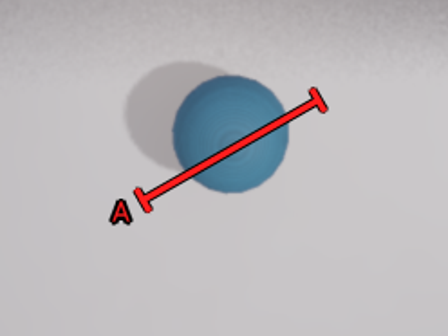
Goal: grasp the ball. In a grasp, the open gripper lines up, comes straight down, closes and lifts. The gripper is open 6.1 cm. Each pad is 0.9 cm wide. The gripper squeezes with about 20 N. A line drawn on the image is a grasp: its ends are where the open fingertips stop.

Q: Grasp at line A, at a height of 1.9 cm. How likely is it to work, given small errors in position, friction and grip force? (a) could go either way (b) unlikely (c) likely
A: c
